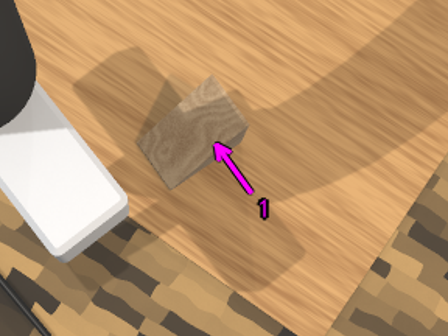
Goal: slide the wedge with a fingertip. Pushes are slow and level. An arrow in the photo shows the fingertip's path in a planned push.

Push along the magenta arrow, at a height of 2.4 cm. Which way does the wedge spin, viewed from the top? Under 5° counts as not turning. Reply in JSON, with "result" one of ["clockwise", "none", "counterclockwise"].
{"result": "none"}
